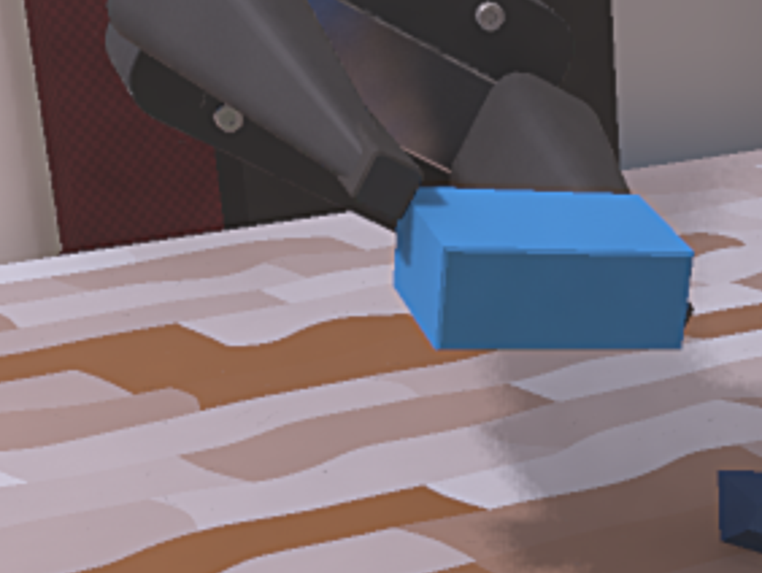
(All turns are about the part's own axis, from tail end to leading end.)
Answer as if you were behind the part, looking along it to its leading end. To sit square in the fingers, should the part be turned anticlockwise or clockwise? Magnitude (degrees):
anticlockwise, 24°

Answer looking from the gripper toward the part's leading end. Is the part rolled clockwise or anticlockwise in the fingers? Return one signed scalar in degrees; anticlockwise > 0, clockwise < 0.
-24

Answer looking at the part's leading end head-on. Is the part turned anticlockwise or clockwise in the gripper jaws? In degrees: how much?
anticlockwise, 24°
